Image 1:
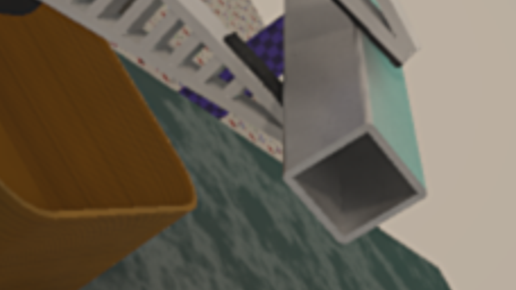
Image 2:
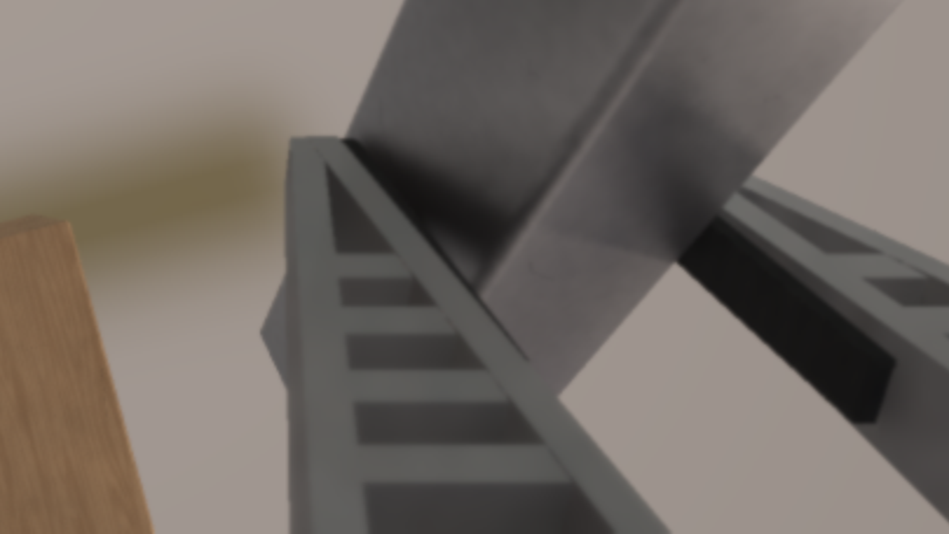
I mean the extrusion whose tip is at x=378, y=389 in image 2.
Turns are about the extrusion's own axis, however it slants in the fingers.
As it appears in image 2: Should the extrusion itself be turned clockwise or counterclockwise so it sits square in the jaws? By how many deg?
Clockwise, 12°

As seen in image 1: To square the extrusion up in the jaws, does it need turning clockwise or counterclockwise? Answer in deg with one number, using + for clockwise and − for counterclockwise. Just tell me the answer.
-12

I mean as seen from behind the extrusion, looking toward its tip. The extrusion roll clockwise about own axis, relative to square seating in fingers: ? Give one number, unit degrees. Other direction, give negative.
-12

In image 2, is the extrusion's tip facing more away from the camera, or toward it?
Away

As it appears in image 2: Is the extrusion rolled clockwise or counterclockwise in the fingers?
Counterclockwise
